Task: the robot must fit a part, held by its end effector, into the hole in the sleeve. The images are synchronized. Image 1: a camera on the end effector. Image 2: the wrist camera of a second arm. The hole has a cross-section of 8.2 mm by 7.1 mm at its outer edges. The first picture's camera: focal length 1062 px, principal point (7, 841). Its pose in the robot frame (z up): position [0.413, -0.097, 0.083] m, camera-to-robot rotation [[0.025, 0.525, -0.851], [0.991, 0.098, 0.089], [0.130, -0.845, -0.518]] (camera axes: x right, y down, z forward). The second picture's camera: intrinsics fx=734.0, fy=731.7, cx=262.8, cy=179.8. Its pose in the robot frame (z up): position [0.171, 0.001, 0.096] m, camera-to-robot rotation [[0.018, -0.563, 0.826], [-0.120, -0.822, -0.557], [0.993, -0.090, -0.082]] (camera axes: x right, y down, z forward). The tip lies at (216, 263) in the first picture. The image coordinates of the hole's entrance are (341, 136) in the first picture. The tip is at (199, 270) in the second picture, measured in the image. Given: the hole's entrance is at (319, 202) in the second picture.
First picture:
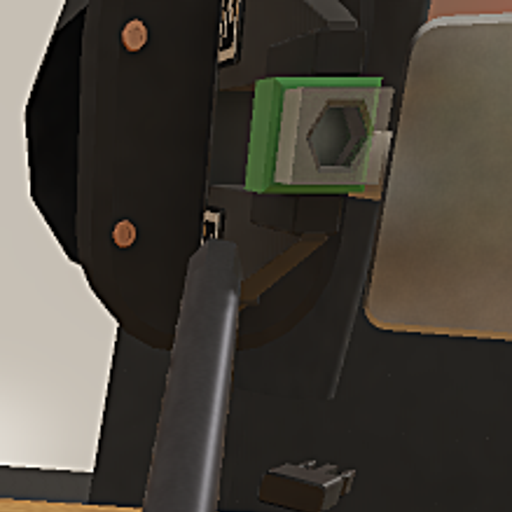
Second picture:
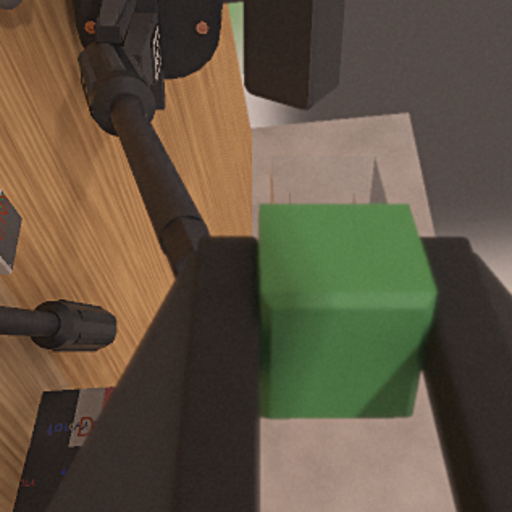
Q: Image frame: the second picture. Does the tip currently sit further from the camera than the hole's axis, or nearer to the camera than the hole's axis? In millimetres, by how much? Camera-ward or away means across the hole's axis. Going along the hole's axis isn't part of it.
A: 17.0 mm further
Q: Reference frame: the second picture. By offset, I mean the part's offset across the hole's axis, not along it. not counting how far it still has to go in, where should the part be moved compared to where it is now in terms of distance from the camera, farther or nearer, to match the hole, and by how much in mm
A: nearer, 17.0 mm
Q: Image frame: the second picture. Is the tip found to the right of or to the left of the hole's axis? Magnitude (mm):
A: 14.9 mm left
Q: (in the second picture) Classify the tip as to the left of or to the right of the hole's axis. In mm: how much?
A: 14.9 mm left
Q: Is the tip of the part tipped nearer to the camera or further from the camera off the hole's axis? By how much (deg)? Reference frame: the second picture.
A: 12 degrees nearer
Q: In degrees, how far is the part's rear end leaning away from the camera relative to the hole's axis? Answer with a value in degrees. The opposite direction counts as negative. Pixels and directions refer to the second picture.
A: 12
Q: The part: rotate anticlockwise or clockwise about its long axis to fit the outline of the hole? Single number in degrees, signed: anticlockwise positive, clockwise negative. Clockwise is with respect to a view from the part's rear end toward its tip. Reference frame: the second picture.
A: 9
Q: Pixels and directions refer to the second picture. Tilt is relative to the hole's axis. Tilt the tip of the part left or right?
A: Left
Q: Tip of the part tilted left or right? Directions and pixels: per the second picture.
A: Right
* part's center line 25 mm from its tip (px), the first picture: (204, 345)
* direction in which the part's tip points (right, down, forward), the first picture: [0.19, -0.75, 0.63]
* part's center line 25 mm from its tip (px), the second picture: (166, 199)
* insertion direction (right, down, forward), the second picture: [0.02, 0.56, -0.83]
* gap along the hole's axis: 8.4 mm
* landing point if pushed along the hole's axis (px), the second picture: (195, 314)
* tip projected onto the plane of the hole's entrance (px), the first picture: (205, 257)
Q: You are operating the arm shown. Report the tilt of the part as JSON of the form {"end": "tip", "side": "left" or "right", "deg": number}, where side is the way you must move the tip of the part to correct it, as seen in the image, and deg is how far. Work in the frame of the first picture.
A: {"end": "tip", "side": "left", "deg": 12}
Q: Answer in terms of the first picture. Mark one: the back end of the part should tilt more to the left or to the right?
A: right
